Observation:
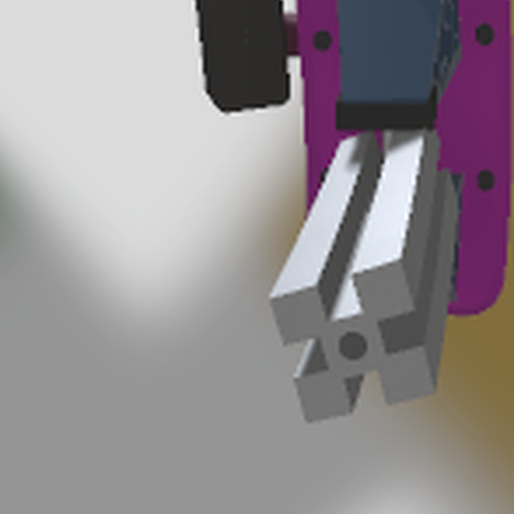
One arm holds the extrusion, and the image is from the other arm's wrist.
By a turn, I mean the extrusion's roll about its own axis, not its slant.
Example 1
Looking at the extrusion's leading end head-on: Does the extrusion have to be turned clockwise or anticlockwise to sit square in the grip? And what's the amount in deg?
Clockwise, 20°
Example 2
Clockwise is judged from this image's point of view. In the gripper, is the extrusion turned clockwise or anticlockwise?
Anticlockwise
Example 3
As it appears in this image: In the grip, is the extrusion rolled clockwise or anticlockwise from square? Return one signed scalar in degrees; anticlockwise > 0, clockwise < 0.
+20
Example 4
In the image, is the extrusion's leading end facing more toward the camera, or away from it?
Toward
